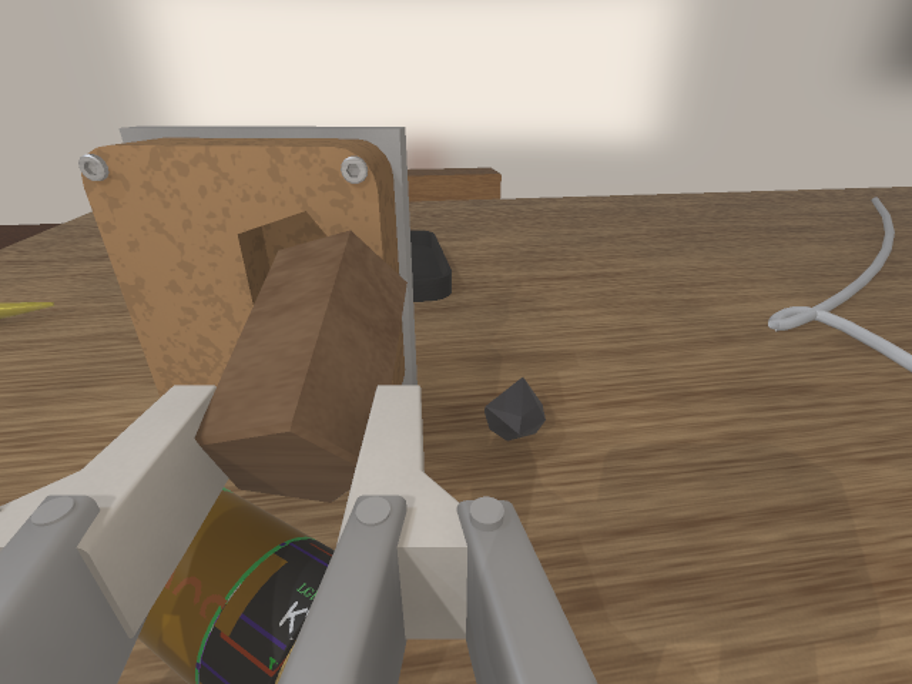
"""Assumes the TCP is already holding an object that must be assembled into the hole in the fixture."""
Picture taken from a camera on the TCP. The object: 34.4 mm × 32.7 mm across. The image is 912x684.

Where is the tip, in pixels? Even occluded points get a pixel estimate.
[343, 278]
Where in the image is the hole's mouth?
[295, 272]
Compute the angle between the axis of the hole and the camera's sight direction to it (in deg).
29
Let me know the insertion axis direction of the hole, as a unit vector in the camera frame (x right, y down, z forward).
[0.06, -0.47, 0.88]
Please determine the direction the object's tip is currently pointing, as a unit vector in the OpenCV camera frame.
[0.04, -0.76, 0.65]
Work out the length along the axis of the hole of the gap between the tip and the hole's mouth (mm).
6
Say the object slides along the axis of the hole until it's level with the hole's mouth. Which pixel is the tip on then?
[348, 271]
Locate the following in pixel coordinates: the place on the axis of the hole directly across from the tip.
[288, 279]
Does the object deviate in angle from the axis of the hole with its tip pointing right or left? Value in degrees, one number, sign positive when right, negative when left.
-1
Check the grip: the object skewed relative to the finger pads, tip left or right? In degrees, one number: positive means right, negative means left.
+2
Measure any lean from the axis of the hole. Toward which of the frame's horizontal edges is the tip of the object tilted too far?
Toward the top edge
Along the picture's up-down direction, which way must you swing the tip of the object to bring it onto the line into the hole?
Downward
